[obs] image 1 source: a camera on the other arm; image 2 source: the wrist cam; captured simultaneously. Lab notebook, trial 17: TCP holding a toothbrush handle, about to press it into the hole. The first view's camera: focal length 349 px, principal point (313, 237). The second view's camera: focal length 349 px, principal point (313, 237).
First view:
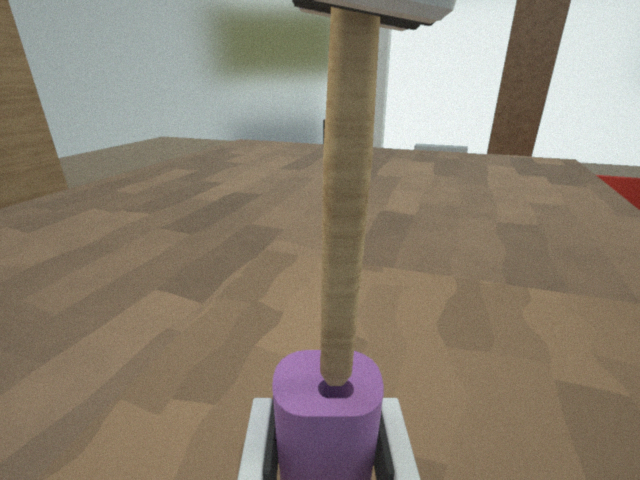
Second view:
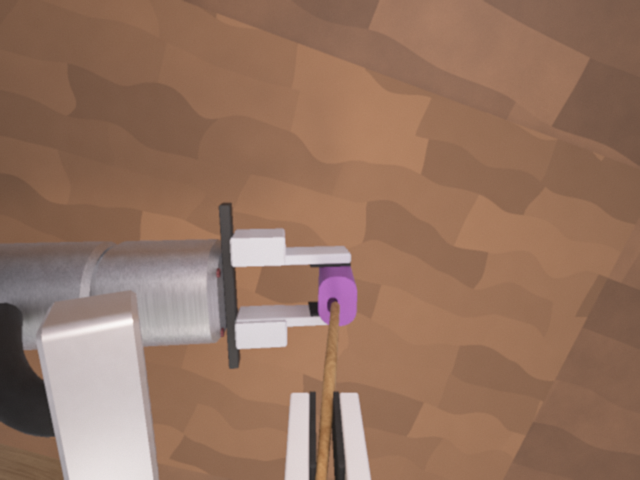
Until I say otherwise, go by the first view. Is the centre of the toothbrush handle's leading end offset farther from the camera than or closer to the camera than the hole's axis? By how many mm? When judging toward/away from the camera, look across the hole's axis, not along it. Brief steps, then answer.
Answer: The first view: leading end at (335, 380), hole at (335, 388)
The second view: leading end at (335, 305), hole at (332, 305)
Let g be the gap along the axis, d the offset away from the first view's camera, and s the offset to the right in the first view
s ≈ -0.2 mm
In the first view it looks 1.8 mm out along the axis: 0.62 g + 0.79 d = 1.8
In the second view it looks 1.6 mm across the axis (right is positive): 0.98 d - 0.18 s = 1.6
Solving: g = 0.9 mm, d = 1.6 mm
=> Farther, 1.6 mm
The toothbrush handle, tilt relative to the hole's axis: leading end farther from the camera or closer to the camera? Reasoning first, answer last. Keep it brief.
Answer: If it were straight, the toothbrush handle would be seen about 39° from end-on
It's seen about 35° from end-on
Its back end leans 39 - 35 = 4° closer to the camera, so its leading end points farther from the camera
=> Farther
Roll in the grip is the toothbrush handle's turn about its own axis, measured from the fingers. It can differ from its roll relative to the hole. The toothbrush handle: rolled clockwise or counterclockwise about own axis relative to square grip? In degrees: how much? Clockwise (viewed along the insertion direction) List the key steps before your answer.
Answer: Across its leading end, its midline runs from (326, 380) to (344, 380)
Square in the fingers, that would run from (326, 380) to (344, 380)
So it's rolled about 0°
=> 0°
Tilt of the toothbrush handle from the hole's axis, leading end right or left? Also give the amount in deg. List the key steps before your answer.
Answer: Leading end at (335, 380)
50 mm back along its center line: (344, 209)
If it were straight, that would be at (343, 200)
The difference has a component of 1.8 px right
At about 5.47 px/mm, that's 1.8 / 5.47 = 0.3 mm
Its back end leans asin(0.3 / 50) = 0° that way
=> 0°
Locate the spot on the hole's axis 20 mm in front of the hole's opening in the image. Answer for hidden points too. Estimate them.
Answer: (338, 329)
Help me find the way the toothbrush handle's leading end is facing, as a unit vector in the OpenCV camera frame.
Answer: [0.00, 0.84, 0.55]
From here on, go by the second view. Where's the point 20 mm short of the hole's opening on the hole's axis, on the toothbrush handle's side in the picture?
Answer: (334, 322)
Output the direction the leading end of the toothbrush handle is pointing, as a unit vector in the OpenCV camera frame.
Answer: [0.10, -0.23, 0.97]
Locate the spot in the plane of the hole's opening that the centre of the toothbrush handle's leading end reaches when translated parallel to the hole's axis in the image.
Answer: (335, 305)
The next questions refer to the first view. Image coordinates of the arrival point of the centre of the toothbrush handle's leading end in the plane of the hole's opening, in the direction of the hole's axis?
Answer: (335, 383)
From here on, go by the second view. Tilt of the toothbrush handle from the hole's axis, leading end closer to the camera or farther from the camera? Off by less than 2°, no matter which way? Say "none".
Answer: none
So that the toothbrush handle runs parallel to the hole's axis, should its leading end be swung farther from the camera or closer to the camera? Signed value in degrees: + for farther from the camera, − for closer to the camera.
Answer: 0
